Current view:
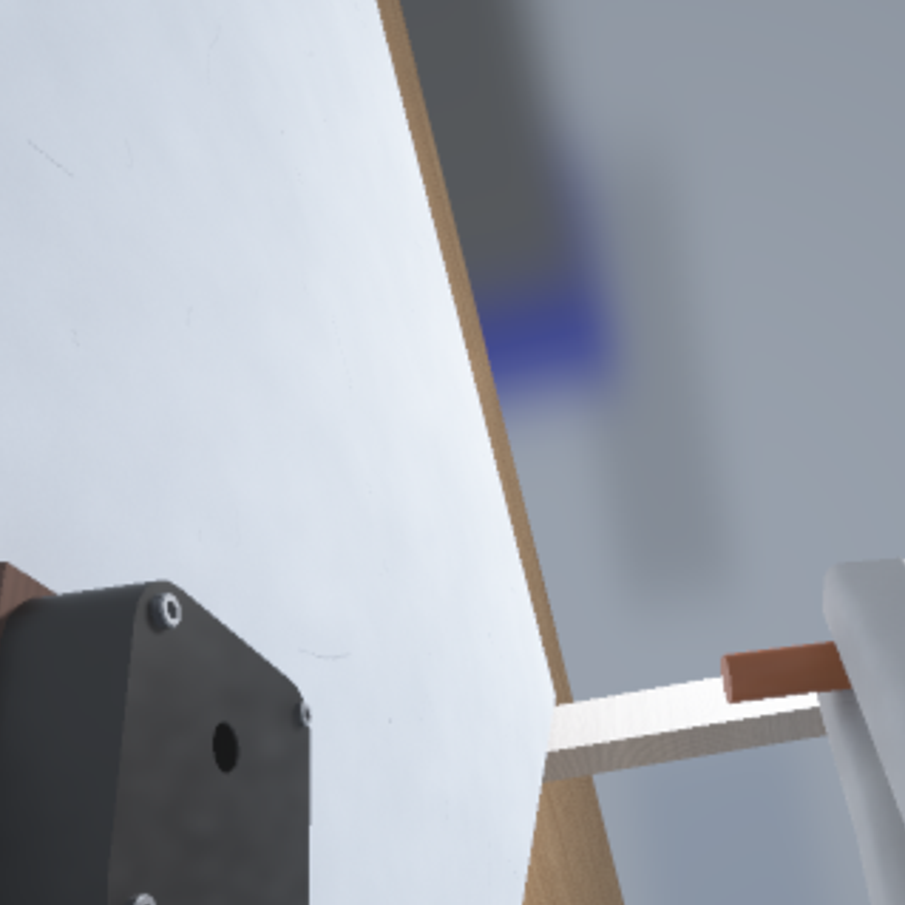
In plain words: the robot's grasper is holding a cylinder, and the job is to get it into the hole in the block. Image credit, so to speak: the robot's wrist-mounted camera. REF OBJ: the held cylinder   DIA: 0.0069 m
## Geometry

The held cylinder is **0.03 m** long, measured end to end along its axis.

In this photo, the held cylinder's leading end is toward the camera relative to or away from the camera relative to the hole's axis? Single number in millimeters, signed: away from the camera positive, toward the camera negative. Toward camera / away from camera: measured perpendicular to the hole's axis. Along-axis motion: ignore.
-9
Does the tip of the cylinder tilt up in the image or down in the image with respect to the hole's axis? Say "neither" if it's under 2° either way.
neither
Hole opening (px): (226, 748)
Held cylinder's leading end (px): (726, 679)
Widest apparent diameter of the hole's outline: 51 px
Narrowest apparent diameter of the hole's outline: 24 px
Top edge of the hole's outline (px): (223, 722)
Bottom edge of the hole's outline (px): (229, 773)
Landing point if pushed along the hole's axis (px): (196, 753)
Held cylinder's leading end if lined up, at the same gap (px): (717, 679)
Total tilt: 1.5°
